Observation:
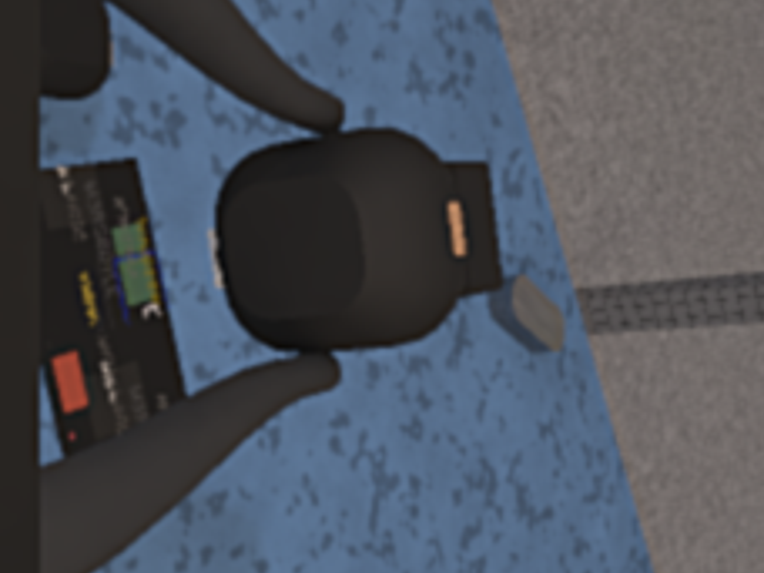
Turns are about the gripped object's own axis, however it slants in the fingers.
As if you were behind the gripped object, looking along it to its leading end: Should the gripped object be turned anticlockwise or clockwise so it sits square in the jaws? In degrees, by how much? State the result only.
6° clockwise
